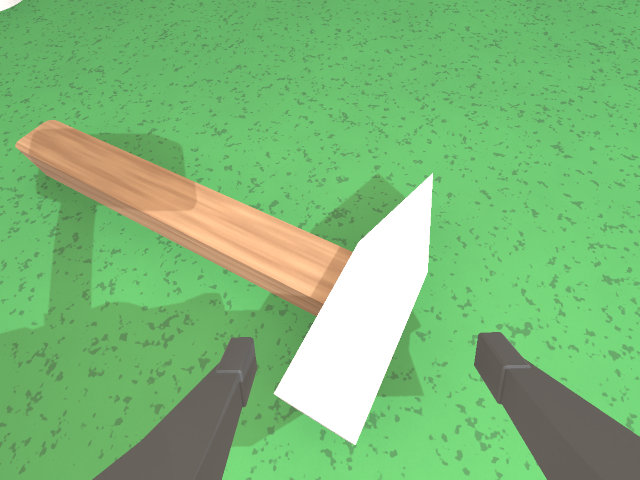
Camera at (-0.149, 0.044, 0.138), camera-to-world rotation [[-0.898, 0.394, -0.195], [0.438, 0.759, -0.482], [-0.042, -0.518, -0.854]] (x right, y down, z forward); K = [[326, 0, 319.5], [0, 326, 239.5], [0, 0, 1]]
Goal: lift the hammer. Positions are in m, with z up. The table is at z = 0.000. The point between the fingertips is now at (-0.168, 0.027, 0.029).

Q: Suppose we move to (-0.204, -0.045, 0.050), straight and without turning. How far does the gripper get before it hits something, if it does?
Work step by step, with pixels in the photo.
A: Path of the gripper's tip: (364, 351) to (356, 129)
Height above the table: 0.029 m to 0.050 m
Nothing is in the way.
Answer: All the way
